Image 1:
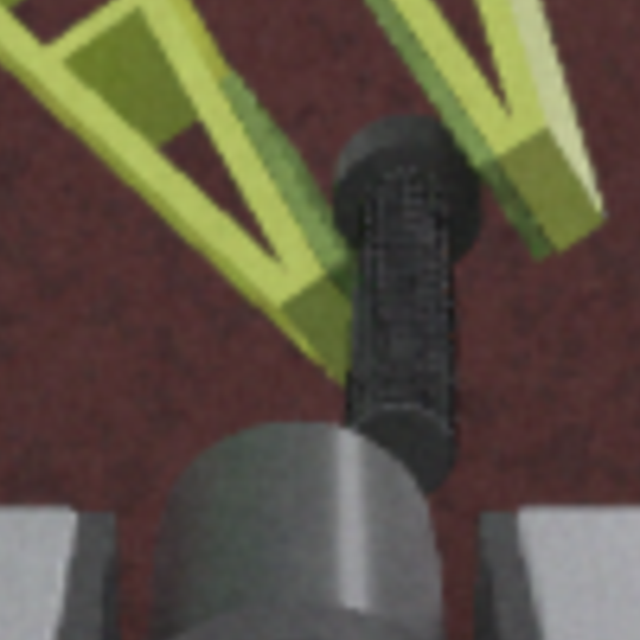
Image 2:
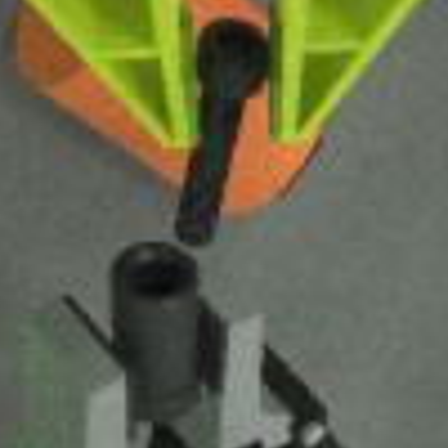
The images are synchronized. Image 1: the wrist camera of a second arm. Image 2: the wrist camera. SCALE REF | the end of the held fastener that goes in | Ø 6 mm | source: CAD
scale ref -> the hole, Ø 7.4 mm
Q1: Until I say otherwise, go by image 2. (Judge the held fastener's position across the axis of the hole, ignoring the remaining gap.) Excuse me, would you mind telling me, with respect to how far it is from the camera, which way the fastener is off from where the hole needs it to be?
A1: Too far from the camera
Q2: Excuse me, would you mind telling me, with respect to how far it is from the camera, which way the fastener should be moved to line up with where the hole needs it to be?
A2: Nearer the camera
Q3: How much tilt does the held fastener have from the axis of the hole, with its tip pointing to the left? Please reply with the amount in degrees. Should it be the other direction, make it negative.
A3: 7
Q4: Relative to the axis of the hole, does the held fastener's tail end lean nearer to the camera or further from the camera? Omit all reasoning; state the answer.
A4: nearer
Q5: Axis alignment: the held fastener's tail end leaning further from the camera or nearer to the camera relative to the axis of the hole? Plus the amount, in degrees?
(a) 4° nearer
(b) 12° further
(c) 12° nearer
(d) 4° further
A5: a
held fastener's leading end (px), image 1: [398, 455]
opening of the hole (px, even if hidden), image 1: [295, 545]
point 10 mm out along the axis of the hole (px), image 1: [293, 463]
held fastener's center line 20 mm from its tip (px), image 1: [404, 280]
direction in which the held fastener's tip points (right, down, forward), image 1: [-0.06, 0.52, -0.85]
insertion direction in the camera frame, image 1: [0.00, 0.42, -0.91]
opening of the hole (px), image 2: [155, 271]
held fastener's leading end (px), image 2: [193, 234]
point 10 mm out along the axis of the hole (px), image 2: [156, 220]
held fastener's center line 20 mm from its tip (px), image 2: [216, 129]
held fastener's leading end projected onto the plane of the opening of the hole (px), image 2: [192, 266]
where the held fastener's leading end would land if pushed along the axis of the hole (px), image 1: [404, 508]
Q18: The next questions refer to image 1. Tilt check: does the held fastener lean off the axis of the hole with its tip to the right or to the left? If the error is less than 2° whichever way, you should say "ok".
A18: left
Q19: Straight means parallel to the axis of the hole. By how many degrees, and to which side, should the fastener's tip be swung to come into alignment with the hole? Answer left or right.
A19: 4 degrees, right
